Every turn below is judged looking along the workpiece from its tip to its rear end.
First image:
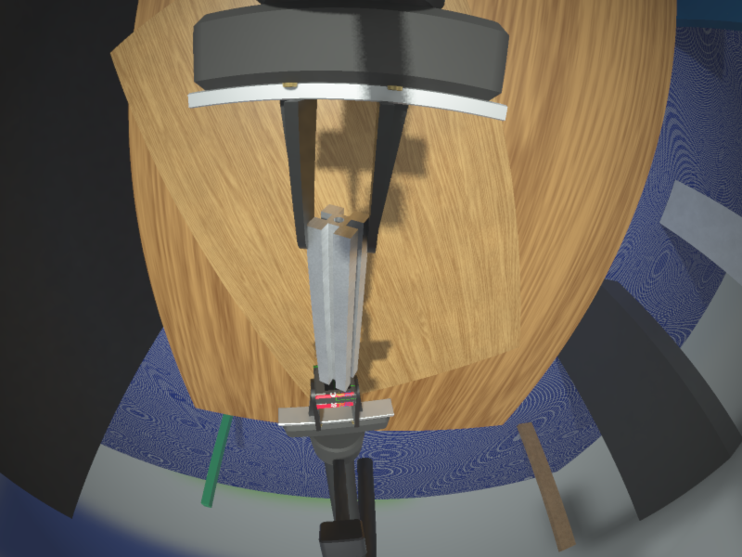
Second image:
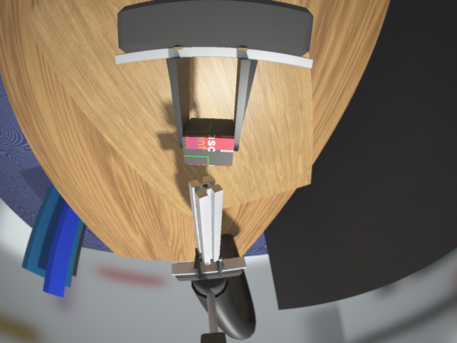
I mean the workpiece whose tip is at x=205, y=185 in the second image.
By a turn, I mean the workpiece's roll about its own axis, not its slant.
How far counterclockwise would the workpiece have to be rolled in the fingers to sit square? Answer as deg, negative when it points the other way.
-21.7

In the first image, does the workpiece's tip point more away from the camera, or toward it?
away
